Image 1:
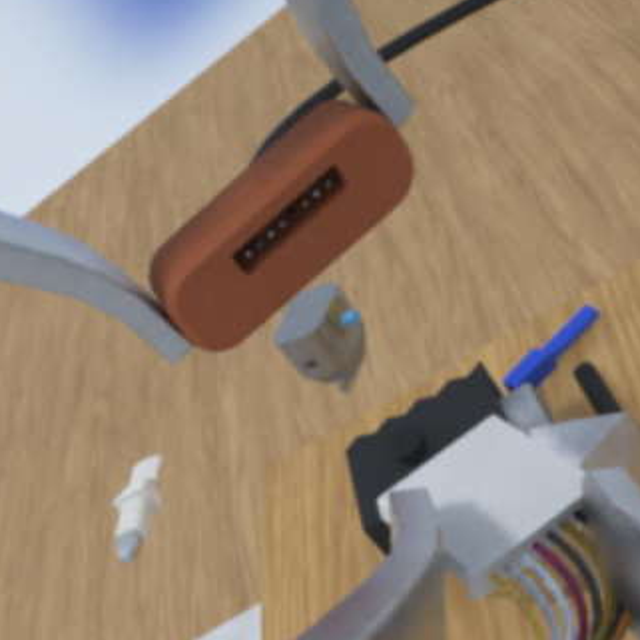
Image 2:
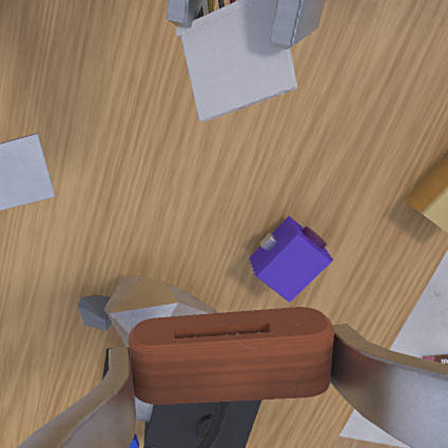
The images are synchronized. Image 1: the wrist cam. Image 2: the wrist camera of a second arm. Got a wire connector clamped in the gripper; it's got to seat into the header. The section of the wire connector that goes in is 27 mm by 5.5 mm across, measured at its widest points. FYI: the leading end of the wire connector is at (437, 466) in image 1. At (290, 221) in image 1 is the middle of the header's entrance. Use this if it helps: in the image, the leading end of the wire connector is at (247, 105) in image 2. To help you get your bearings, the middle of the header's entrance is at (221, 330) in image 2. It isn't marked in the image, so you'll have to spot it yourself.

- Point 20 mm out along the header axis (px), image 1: (321, 245)
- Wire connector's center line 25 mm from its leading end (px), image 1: (538, 537)
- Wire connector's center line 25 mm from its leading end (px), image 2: (228, 11)
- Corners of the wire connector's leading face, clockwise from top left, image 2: (198, 121), (295, 86), (297, 88), (203, 122)
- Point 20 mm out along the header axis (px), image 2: (220, 266)
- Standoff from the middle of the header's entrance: 55 mm
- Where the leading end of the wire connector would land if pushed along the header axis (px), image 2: (246, 285)
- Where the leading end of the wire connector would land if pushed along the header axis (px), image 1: (334, 362)
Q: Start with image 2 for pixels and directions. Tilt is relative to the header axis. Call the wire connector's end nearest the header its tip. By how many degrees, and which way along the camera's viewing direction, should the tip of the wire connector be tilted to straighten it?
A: 16° away from the camera
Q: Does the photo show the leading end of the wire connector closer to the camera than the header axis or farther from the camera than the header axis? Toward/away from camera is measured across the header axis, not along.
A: Farther
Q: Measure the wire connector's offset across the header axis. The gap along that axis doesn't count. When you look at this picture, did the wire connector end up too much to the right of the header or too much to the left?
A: right
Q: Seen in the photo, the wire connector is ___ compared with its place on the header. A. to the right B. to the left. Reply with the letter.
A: A
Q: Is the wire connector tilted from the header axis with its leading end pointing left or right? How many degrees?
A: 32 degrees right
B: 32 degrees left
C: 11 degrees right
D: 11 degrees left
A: C
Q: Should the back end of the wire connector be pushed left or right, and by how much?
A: Right, 11°
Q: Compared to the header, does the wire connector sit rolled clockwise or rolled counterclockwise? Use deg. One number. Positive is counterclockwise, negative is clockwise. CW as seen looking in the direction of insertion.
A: -15
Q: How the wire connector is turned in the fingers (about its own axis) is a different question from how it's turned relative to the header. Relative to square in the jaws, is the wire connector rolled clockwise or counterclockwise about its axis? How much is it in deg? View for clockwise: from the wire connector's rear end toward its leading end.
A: Counterclockwise, 11 degrees
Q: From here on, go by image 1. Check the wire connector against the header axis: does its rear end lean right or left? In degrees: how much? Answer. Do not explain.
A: Right, 18 degrees
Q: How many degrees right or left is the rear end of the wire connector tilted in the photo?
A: 18° right.
